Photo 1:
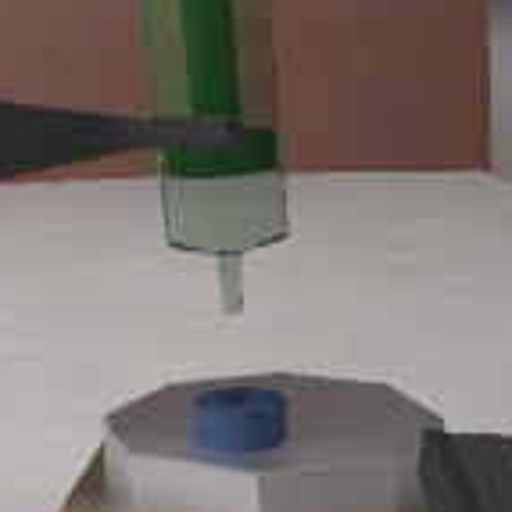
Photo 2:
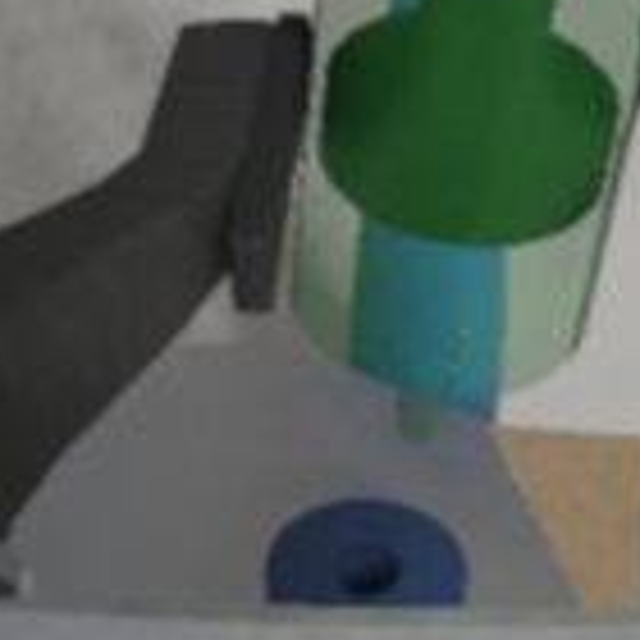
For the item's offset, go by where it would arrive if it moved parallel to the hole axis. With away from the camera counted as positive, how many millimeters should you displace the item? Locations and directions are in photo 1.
4.0 mm
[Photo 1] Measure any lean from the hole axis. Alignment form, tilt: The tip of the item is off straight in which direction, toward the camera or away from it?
The tip is off straight by 4° away from the camera.
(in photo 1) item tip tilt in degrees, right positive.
3
